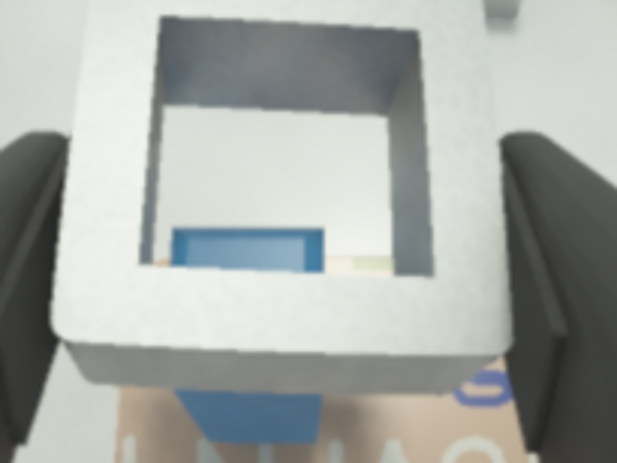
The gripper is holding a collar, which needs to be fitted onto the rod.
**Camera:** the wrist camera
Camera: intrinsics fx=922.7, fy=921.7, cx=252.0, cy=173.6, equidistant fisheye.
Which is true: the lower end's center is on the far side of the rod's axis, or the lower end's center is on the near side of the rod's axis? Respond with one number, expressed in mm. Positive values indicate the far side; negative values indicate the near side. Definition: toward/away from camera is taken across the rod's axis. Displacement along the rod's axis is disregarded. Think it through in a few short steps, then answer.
Lower end at (274, 214), rod at (244, 294)
Gap along the axis ≈ 9.0 mm
Pushed straight on, it lands at (277, 250)
Its miss has a component of 39.6 px to the far side
Scale that way ≈ 10.0 px/mm
Offset = 39.6 / 10.0 = 4.0 mm
Answer: 4.0

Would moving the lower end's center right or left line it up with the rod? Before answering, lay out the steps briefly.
Lower end at (274, 214), rod at (244, 294)
Gap along the axis ≈ 9.0 mm
Pushed straight on, it lands at (277, 250)
Its miss has a component of 38.9 px right
Scale that way ≈ 10.58 px/mm
Offset = 38.9 / 10.58 = 3.7 mm
Answer: left

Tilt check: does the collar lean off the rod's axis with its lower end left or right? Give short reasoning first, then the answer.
Lower end at (274, 214)
10 mm back along its center line: (284, 165)
If it were straight, that would be at (270, 165)
The difference has a component of 13.6 px right
At about 13.08 px/mm, that's 13.6 / 13.08 = 1.0 mm
Its top leans asin(1.0 / 10) = 6° that way, so its lower end points left
Answer: left
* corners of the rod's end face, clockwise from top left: (188, 238), (304, 239), (303, 352), (182, 351)
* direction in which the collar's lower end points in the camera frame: [-0.05, 0.42, 0.91]
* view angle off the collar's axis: 23°
